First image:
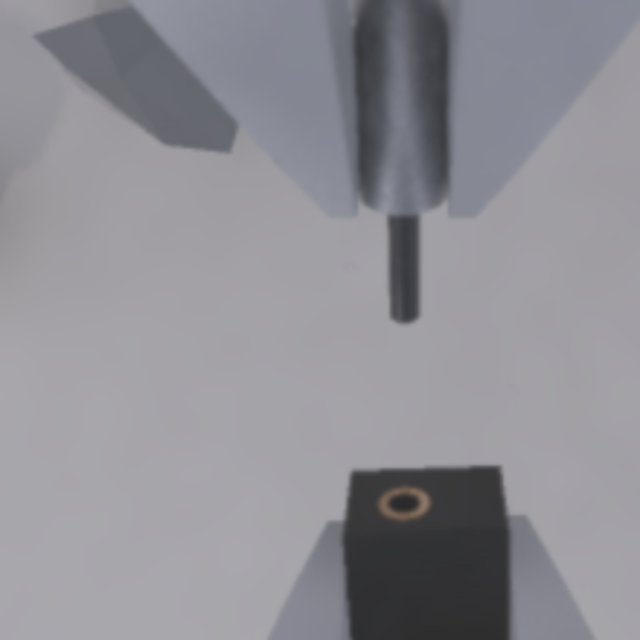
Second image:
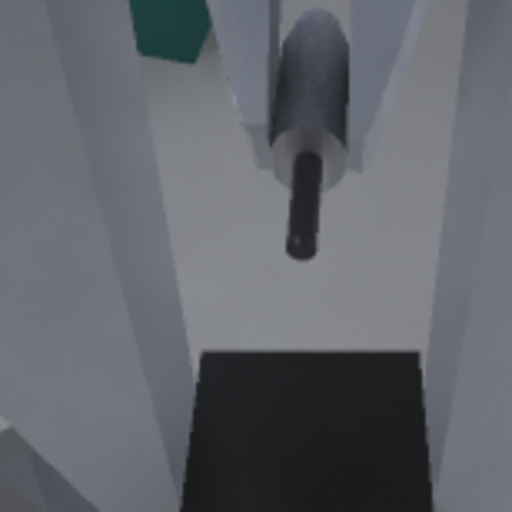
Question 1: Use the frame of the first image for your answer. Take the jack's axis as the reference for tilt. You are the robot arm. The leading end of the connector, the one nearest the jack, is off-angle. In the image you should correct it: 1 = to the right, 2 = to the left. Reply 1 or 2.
1
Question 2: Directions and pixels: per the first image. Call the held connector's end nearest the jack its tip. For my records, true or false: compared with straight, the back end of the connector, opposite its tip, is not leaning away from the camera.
True
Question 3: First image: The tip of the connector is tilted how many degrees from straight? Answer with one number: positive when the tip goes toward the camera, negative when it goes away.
-9°
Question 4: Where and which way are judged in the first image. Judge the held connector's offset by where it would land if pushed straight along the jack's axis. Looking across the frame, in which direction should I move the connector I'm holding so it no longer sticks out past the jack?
To the left.
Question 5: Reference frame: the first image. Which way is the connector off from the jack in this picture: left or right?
right
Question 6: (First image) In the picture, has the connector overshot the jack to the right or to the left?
It has overshot to the right.
